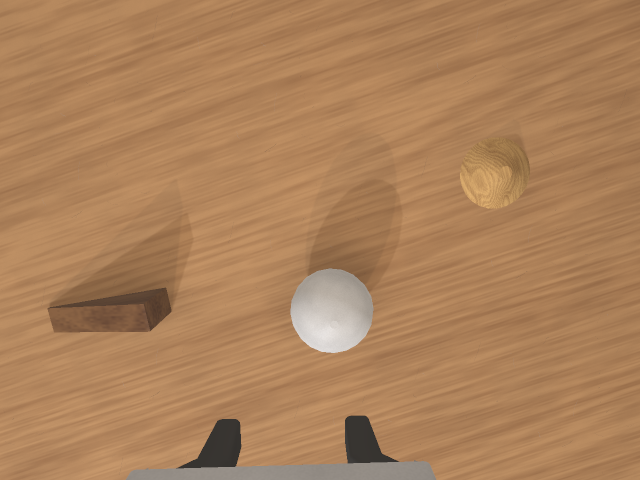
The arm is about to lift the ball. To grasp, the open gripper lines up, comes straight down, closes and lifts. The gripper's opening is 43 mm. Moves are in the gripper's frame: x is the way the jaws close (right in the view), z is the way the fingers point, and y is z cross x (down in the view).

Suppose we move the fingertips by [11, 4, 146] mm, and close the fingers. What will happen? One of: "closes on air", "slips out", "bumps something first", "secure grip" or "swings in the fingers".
bumps something first

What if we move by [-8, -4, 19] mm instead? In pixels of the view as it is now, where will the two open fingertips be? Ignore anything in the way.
[230, 401] and [324, 398]

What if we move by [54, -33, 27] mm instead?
[364, 330] and [455, 328]

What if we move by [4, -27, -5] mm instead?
[244, 380] and [354, 377]
